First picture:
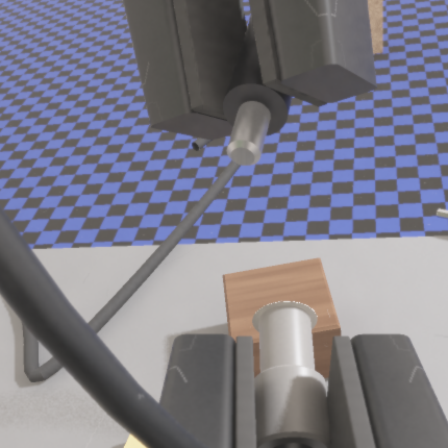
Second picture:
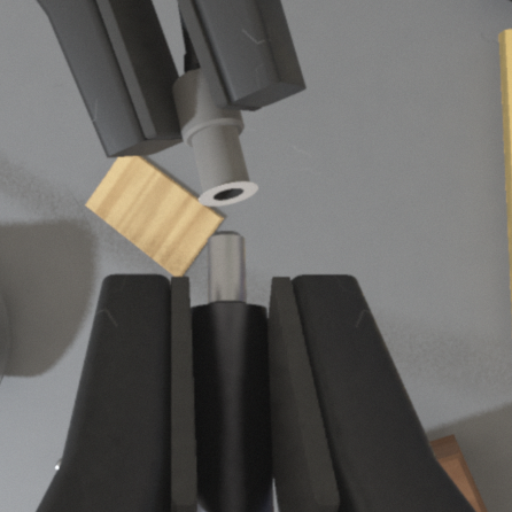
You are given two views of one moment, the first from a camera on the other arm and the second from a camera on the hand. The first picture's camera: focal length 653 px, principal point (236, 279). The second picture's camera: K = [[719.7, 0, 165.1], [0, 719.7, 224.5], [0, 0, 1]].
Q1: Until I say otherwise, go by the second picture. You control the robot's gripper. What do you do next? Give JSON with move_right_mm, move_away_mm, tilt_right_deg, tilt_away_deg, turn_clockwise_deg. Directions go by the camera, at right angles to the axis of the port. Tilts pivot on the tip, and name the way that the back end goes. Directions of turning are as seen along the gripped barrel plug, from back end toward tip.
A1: {"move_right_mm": 1.9, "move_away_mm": 25.1, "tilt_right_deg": 12, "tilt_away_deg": -1, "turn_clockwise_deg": 0}
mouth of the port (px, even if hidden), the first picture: (284, 320)
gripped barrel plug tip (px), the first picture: (242, 156)
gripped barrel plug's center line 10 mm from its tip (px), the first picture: (254, 115)
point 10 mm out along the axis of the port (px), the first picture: (282, 275)
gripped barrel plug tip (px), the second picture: (225, 234)
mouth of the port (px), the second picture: (228, 194)
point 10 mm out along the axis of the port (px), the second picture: (240, 245)
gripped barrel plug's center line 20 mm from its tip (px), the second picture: (228, 374)
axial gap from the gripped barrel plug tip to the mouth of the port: 15 mm
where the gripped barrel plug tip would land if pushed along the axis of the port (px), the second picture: (204, 143)
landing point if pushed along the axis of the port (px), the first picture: (243, 224)
